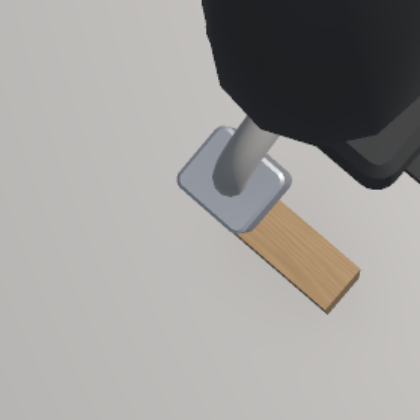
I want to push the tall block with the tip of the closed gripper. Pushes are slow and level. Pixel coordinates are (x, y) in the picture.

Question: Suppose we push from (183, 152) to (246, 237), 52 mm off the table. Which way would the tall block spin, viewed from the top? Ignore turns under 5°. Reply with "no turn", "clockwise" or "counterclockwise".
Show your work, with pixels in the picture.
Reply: In the picture, it goes mostly down.
The center of mass is at (289, 247).
The push's line passes left of the center of mass.
Pushing down, left of the center of mass, turns it counterclockwise.
Answer: counterclockwise
